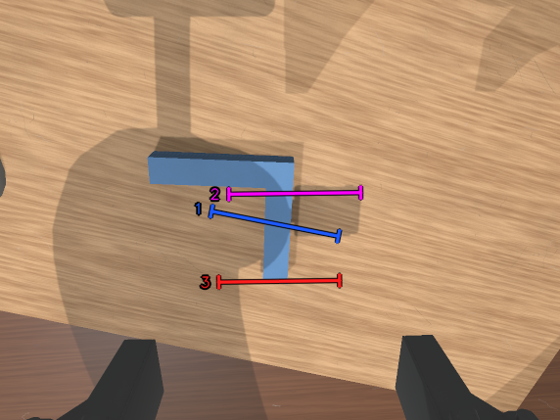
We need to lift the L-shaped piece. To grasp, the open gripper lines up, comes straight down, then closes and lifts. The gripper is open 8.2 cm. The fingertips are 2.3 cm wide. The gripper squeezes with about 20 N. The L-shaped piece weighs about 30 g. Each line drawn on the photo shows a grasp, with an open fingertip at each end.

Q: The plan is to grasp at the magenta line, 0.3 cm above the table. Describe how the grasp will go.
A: A finger hits the L-shaped piece on the way in.
